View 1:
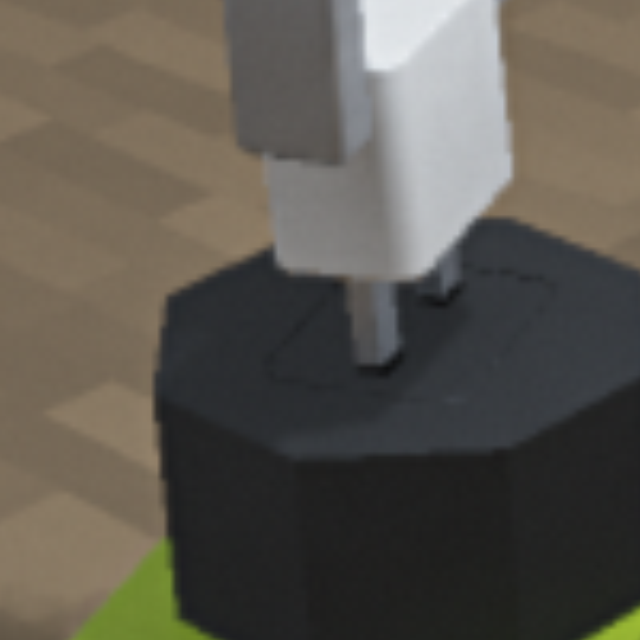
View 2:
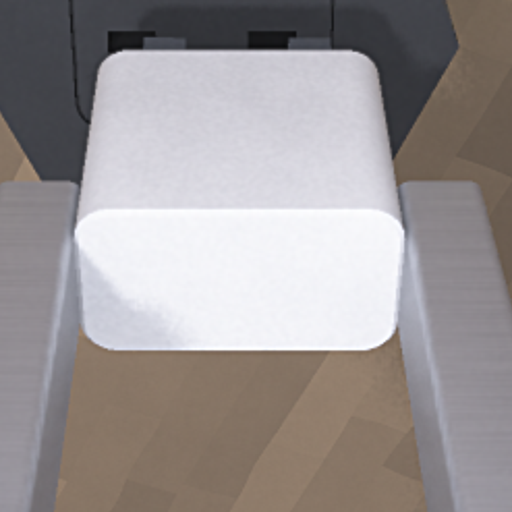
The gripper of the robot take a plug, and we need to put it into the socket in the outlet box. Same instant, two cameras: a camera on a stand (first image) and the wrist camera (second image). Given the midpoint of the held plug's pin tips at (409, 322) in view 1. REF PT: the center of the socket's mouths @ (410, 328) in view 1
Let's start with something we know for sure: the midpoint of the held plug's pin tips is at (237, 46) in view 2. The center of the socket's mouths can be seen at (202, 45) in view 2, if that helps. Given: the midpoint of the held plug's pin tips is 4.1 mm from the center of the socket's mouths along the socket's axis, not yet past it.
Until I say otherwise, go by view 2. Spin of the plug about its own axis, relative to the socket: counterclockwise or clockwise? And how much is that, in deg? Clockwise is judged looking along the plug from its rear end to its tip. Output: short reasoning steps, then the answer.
Across its tip, its midline runs from (145, 46) to (329, 46)
Matched to the socket, that would run from (145, 46) to (329, 46)
So it's rolled about 0°
Answer: 0°

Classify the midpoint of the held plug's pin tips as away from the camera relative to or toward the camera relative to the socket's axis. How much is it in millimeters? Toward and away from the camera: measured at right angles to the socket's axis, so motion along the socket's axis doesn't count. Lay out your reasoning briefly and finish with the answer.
View 2: tip at (237, 46), socket at (202, 45)
View 1: tip at (409, 322), socket at (410, 328)
Let g be the gap along the axis, d the offset away from view 2's camera, and s the offset to the right in view 2
s ≈ 5.4 mm
In view 2 it looks 0.0 mm out along the axis: 0.54 g + 0.84 d - 0.02 s = 0.0
In view 1 it looks 0.8 mm out along the axis: 0.88 g + 0.21 d - 0.42 s = 0.8
Solving: g = 4.1 mm, d = -2.5 mm
Answer: Toward, 2.5 mm

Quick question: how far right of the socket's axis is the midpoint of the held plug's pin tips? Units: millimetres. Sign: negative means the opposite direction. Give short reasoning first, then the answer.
Tip at (237, 46), socket at (202, 45)
Gap along the axis ≈ 4.1 mm
Pushed straight in, it lands at (237, 32)
Its miss has a component of 34.7 px right
Scale that way ≈ 6.38 px/mm
Offset = 34.7 / 6.38 = 5.4 mm
Answer: 5.4

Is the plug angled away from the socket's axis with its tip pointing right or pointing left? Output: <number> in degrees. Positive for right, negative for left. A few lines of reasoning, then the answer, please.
Tip at (237, 46)
50 mm back along its center line: (239, 284)
If it were straight, that would be at (239, 271)
The difference has a component of 0.4 px left
At about 8.32 px/mm, that's 0.4 / 8.32 = 0.0 mm
Its rear end leans asin(0.0 / 50) = 0° that way
Answer: 0

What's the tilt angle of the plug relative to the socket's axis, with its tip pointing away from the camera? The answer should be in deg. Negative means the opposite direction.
-2

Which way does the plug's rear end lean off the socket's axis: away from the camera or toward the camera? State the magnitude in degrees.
Away, 2°
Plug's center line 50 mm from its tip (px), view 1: (372, 8)
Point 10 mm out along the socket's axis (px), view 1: (406, 268)
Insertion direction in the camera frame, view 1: [0.01, 0.87, 0.49]
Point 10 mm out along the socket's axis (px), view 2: (201, 81)
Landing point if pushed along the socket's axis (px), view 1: (410, 347)
